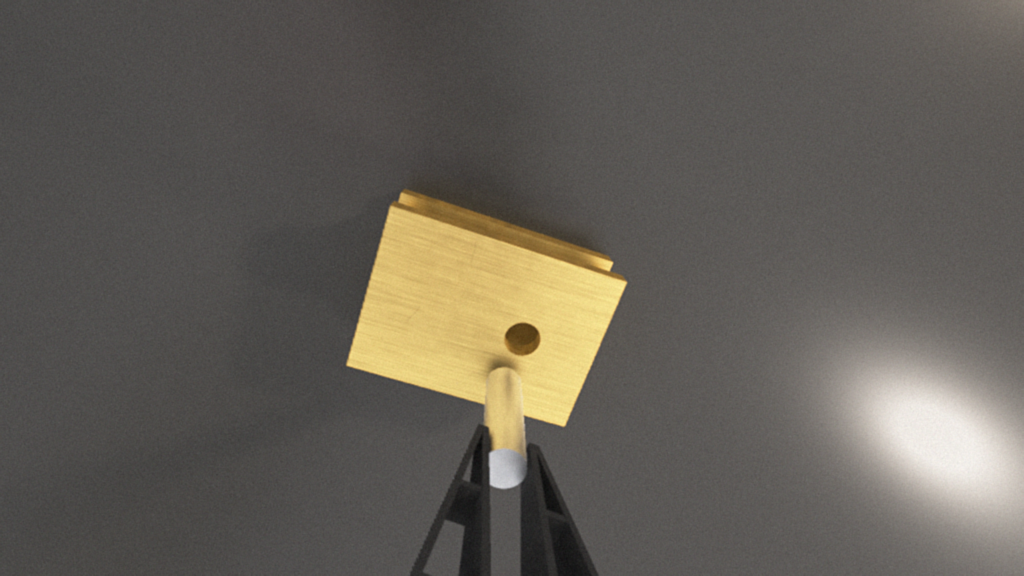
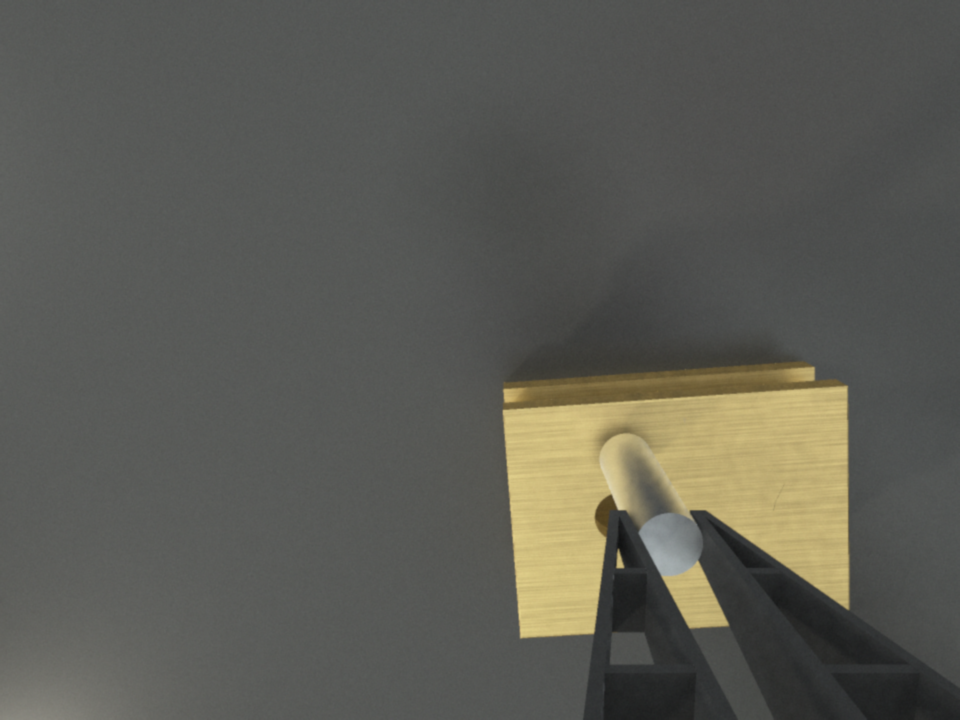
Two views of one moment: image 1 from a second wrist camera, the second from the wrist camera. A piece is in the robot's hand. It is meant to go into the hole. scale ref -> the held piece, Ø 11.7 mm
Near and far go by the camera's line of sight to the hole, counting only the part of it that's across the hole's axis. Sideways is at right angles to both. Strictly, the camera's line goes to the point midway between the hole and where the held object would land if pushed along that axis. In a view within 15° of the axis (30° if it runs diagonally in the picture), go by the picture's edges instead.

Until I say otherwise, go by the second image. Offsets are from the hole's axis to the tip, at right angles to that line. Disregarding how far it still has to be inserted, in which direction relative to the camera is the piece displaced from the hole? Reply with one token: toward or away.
toward
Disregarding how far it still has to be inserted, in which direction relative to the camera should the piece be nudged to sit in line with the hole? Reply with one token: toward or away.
away
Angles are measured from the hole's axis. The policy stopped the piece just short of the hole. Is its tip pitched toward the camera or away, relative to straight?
Its tip is pitched toward the camera.
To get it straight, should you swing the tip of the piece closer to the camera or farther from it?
farther
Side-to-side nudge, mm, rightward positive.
-5.9 mm
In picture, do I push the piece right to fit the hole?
No
